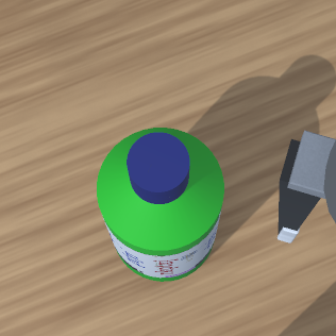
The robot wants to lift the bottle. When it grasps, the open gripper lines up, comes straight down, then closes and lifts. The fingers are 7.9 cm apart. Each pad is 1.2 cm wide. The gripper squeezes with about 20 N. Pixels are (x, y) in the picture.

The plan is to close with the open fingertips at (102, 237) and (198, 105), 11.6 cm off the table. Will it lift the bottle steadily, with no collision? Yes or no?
Yes
